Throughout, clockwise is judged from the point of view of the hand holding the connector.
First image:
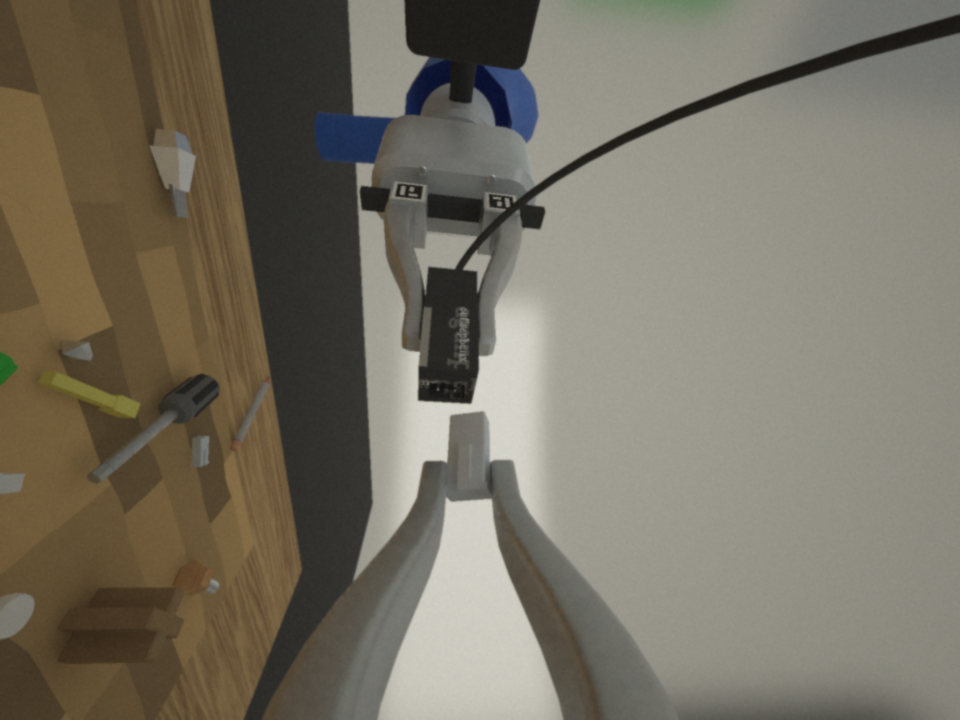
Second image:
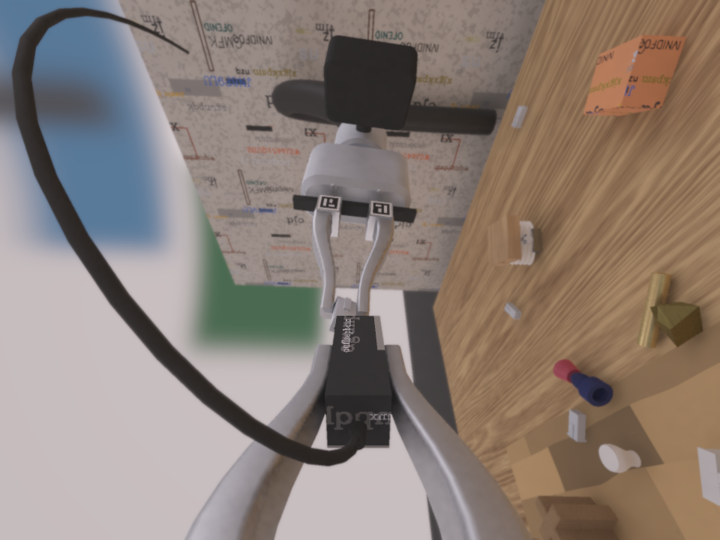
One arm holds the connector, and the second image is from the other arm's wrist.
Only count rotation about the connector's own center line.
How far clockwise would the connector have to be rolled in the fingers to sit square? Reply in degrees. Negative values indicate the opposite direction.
15
